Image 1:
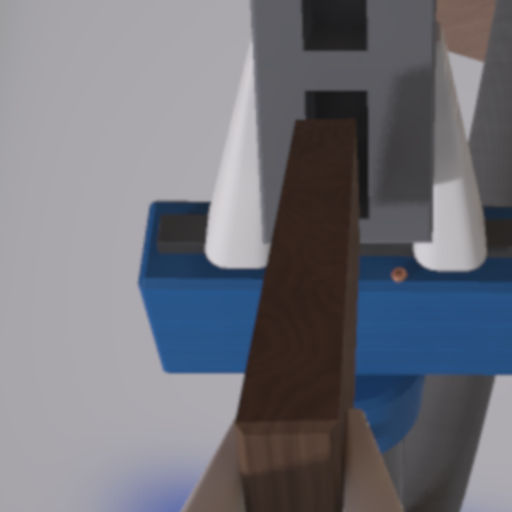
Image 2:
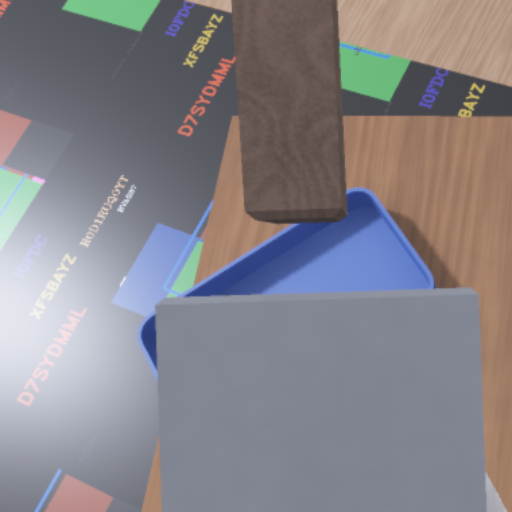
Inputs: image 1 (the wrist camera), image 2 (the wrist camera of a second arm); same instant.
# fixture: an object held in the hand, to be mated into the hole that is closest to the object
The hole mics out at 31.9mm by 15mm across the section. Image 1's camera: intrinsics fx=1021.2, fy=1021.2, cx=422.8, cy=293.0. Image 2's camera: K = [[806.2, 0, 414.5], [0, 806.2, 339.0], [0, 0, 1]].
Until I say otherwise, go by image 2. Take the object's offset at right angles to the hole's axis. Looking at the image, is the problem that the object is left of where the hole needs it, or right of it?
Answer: It's left of it.

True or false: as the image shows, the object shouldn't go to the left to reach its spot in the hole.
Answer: True

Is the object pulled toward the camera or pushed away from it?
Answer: pulled

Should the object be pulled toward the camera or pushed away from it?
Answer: pushed

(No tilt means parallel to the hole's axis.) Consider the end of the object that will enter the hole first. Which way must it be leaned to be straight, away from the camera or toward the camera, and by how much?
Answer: Toward the camera, 8°
